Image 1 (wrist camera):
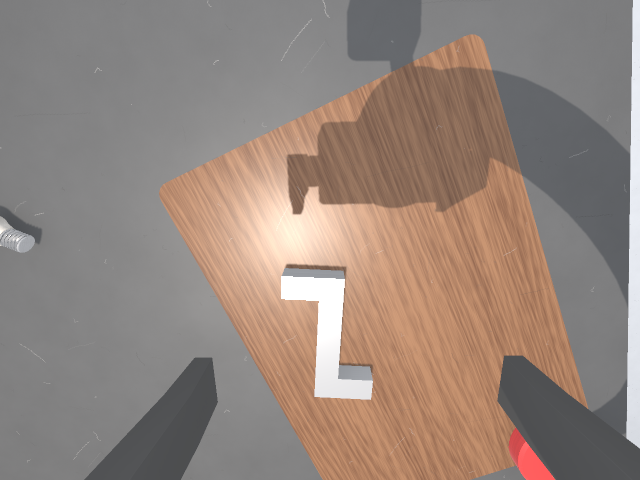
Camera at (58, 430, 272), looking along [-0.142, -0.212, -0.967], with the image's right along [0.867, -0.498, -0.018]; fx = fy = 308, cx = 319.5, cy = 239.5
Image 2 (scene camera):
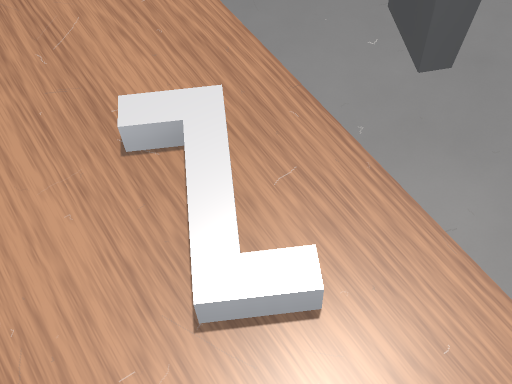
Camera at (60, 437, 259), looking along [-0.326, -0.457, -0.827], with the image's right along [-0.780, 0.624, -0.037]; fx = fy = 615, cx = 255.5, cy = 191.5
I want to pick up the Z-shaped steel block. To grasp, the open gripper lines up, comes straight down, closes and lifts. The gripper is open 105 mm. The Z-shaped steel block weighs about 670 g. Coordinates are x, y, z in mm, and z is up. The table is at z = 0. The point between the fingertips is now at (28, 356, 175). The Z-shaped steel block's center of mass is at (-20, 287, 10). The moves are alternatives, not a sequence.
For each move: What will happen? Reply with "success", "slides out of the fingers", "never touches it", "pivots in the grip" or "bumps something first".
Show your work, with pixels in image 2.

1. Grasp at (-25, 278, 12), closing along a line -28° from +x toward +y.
Open fingertips: (102, 194) and (311, 158)
Their height above the table: 12 mm
Way in: clear.
The fingers overlap it by 9 mm from their tips.
Width at the pads: 22 mm
Once gripped, the pads press on it head-on.
Weight: about 670 g
Center of mass: (211, 193), 9 mm horizontally from the middle of where it's gripped
The pads can hold that.
Answer: success

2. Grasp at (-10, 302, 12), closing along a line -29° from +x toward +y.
Open fingertips: (101, 242) and (321, 205)
Their height above the table: 12 mm
Way in: clear.
The fingers overlap it by 9 mm from their tips.
Width at the pads: 22 mm
Once gripped, the pads press on it head-on.
Weight: about 670 g
Center of mass: (211, 193), 18 mm horizontally from the middle of where it's gripped
The pads can hold that.
Answer: success
